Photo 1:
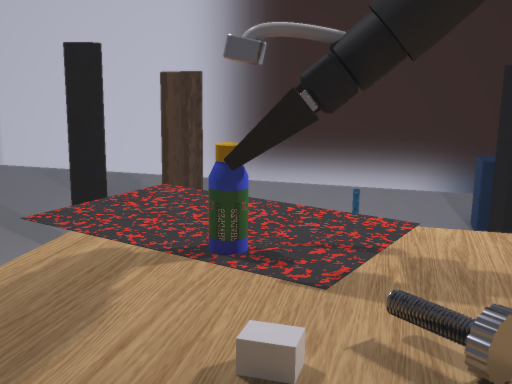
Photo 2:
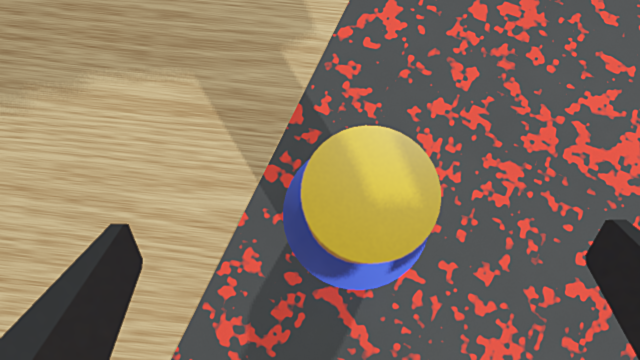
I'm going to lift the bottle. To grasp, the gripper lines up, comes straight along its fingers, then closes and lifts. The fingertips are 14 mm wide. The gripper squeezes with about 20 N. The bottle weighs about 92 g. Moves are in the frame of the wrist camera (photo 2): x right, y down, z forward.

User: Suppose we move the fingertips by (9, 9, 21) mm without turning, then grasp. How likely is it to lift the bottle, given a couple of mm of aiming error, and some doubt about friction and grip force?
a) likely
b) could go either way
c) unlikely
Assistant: b
